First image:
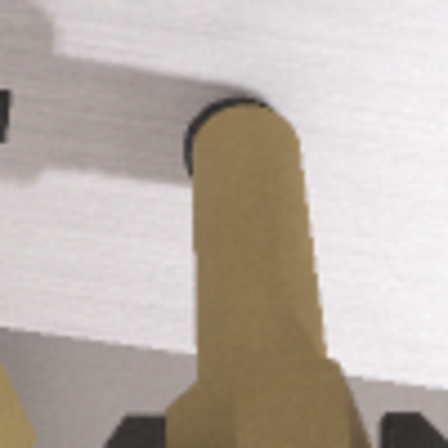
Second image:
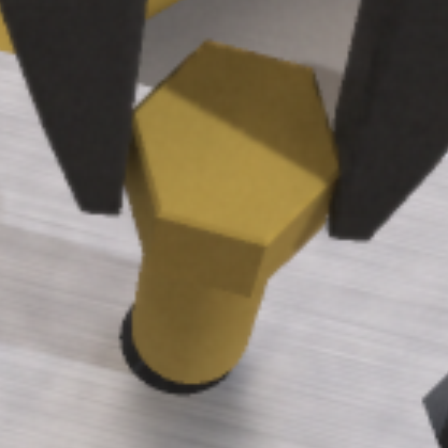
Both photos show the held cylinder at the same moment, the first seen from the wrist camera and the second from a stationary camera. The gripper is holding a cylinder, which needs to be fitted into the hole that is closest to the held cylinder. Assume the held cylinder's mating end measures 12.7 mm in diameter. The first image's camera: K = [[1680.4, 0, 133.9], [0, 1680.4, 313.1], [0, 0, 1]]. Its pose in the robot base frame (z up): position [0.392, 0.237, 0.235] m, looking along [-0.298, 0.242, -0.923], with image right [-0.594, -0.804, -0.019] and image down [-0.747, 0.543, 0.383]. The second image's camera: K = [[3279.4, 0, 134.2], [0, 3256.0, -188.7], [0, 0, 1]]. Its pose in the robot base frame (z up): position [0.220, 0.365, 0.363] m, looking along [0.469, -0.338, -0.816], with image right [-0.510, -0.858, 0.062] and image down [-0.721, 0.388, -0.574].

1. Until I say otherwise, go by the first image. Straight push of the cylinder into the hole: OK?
No. Swing the cylinder's tail end 13° closer to the camera, pivoting on its tip. Shift the cylinder 1 mm left. Then push it straight in.
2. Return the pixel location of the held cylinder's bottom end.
(246, 153)
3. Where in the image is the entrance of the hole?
(237, 150)
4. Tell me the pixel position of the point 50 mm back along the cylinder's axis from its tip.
(266, 425)
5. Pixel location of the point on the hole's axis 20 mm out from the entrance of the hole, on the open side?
(244, 205)
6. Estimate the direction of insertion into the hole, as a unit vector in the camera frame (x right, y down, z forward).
[0.02, -0.38, 0.92]
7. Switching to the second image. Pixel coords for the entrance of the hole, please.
(180, 339)
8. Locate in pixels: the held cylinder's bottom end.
(191, 325)
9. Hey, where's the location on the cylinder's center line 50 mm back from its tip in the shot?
(221, 198)
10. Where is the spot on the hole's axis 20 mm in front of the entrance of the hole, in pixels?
(194, 253)
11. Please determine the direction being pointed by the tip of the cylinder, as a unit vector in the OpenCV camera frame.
[-0.04, 0.38, 0.92]
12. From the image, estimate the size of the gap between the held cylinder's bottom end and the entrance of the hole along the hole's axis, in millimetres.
3 mm
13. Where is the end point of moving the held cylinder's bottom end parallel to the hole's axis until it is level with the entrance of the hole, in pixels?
(189, 336)
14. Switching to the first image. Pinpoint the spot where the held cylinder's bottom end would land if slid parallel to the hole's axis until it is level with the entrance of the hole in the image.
(245, 146)
